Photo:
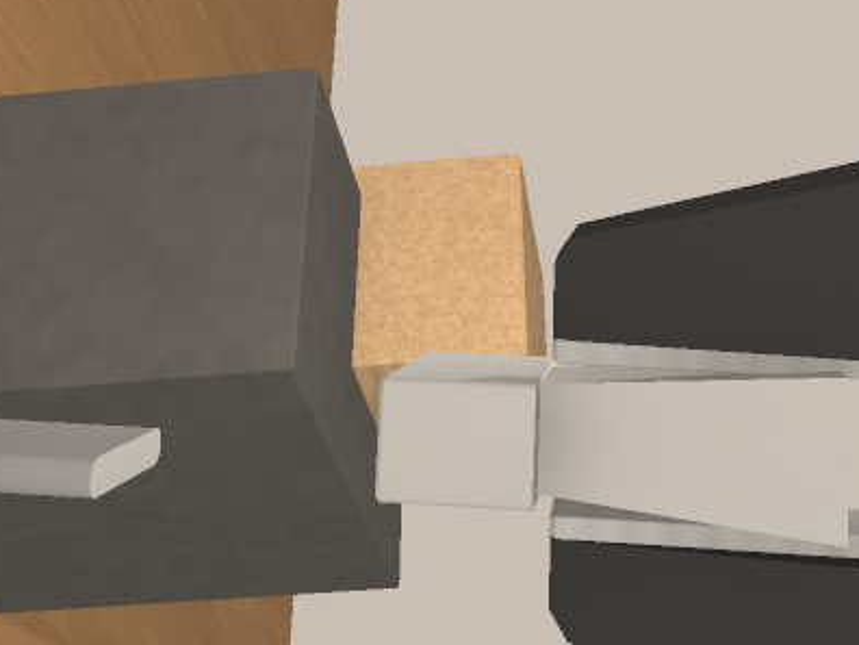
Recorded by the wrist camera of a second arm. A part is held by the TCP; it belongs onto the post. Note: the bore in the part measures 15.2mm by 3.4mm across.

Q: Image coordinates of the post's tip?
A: (127, 461)
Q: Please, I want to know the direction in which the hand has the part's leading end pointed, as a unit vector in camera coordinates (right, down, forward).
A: [-0.99, -0.02, 0.10]
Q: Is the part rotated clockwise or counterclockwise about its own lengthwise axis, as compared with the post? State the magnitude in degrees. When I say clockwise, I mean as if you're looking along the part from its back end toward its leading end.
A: clockwise, 1.6 degrees
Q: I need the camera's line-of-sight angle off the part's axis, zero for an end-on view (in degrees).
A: 80.7 degrees
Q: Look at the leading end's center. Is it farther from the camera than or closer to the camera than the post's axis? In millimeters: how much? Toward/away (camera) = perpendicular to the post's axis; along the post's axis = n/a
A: closer, 6.2 mm
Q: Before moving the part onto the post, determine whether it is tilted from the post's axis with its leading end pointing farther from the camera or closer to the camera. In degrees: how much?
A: closer, 0.7 degrees
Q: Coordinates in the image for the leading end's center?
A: (402, 419)
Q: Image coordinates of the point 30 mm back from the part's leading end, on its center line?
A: (815, 441)
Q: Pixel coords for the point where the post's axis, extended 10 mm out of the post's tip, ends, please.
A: (250, 468)
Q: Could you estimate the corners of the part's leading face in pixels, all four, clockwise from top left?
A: (379, 377), (425, 350), (421, 454), (373, 503)
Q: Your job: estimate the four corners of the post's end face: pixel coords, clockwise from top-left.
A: (91, 460), (161, 425), (159, 462), (88, 501)
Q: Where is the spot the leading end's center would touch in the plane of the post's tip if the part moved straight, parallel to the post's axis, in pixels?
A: (106, 402)
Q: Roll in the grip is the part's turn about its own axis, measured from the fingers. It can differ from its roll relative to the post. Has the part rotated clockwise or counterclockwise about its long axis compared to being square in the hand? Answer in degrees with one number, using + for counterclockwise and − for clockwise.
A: -11.5
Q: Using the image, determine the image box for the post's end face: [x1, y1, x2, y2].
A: [88, 425, 161, 501]
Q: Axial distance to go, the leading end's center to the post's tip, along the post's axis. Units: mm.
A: 22.8 mm
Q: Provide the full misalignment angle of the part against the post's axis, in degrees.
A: 0.7 degrees
